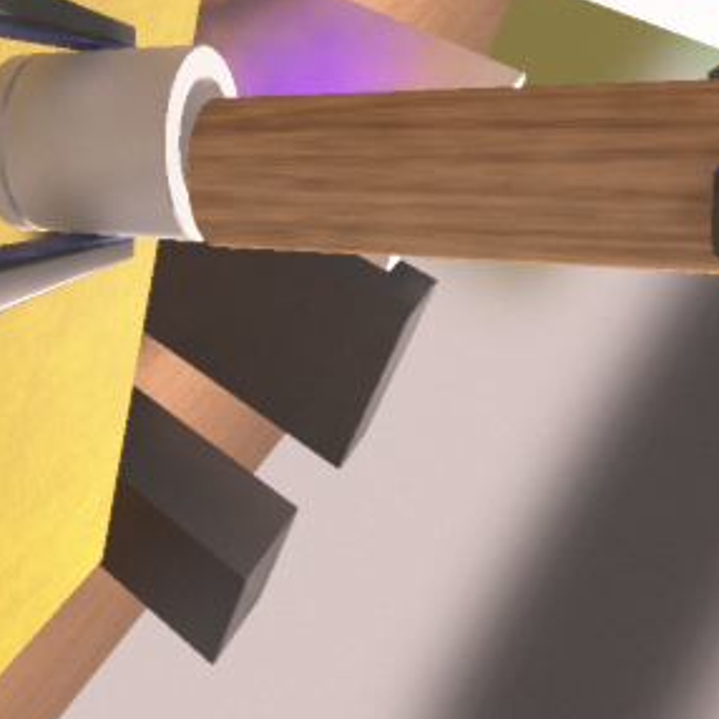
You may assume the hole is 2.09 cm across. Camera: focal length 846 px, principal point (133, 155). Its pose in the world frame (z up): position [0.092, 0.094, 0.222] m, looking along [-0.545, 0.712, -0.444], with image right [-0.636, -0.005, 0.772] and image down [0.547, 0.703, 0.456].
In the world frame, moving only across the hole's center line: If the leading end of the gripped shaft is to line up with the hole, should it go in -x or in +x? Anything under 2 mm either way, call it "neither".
-x
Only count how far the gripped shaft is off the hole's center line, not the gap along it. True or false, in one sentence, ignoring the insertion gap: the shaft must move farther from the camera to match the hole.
True, it must move farther from the camera.
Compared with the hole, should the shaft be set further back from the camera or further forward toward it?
Further back
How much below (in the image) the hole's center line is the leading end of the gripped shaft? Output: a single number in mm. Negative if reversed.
4
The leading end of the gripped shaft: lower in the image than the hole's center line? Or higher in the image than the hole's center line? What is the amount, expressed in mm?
lower, 4 mm
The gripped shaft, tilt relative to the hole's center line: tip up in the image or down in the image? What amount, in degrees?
down, 1°
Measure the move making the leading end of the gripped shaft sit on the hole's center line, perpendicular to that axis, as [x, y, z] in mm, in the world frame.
[-15.6, 7.9, -2.3]
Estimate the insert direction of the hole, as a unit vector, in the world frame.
[0.30, 0.33, -0.90]
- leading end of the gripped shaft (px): (218, 171)
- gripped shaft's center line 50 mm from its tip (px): (663, 175)
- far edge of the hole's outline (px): (232, 144)
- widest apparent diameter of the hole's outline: 135 px
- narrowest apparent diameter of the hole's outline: 53 px
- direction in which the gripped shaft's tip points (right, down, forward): [-0.88, 0.00, 0.48]
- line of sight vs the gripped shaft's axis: 67°
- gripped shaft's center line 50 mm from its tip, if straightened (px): (662, 181)
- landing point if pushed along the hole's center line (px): (157, 170)
